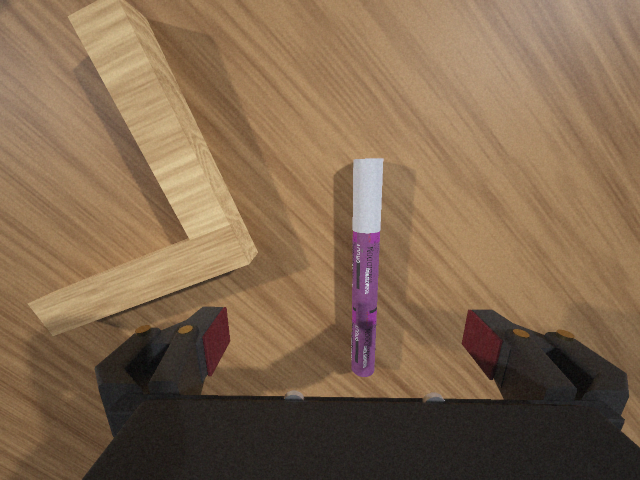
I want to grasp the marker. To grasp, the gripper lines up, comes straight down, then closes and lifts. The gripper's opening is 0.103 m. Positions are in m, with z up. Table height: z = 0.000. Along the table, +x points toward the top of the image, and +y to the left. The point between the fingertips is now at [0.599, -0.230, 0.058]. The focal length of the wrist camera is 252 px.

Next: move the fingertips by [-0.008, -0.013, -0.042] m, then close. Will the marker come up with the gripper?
No.

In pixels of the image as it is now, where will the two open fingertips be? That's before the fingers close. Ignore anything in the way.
[277, 294] and [446, 296]

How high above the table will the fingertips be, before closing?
0.015 m
